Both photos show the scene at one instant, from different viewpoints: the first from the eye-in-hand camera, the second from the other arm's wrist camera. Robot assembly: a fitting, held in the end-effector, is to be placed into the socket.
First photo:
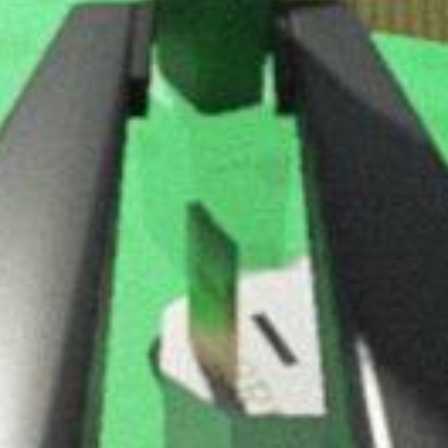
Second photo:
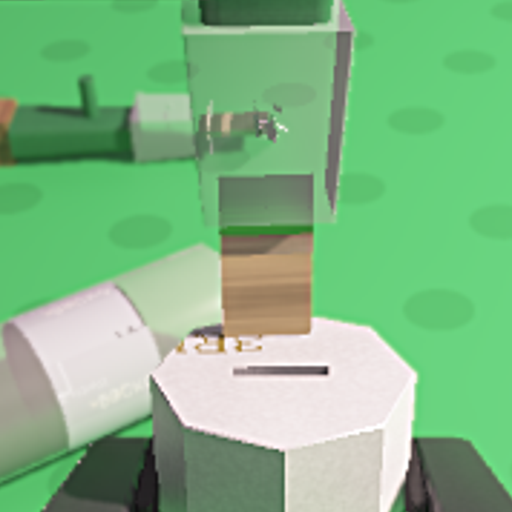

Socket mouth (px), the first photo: (274, 338)
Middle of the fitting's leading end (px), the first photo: (212, 364)
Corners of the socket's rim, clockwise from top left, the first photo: (248, 315), (263, 311), (301, 363), (284, 368)
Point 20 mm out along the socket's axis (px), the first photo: (275, 189)
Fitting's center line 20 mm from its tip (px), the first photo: (211, 212)
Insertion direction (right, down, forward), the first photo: [0.02, 0.92, 0.40]
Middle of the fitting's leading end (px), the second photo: (266, 332)
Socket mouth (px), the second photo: (281, 371)
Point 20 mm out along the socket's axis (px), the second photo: (281, 197)
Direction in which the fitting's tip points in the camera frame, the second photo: [0.00, 0.82, 0.57]
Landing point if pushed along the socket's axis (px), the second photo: (266, 333)
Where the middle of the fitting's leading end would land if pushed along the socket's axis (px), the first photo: (212, 365)
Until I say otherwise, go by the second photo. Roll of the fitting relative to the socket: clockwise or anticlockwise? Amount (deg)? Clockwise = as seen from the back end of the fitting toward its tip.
Anticlockwise, 4 degrees
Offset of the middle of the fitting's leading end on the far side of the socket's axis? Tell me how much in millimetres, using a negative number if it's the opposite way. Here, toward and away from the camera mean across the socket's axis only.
8
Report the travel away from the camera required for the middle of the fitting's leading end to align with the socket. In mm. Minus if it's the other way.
-8
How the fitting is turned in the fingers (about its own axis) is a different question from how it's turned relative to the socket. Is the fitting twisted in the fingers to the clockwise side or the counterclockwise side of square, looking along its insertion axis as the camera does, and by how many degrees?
the counterclockwise side, 26 degrees
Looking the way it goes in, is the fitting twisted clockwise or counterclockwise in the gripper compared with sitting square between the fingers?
It's twisted counterclockwise in the gripper.
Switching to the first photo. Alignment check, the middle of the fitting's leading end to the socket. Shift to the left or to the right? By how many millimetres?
Right, 7 mm
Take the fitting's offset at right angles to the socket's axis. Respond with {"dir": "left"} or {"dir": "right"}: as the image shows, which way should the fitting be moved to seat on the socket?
{"dir": "right"}
